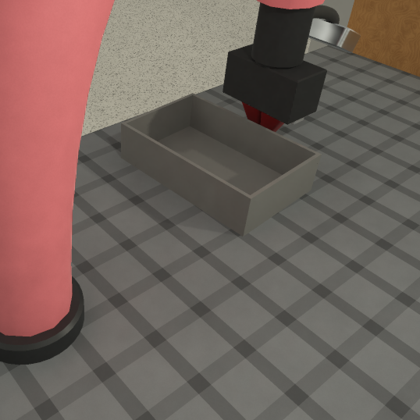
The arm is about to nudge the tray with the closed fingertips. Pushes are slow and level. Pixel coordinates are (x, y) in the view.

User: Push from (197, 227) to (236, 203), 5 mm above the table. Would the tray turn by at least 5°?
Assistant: Yes.
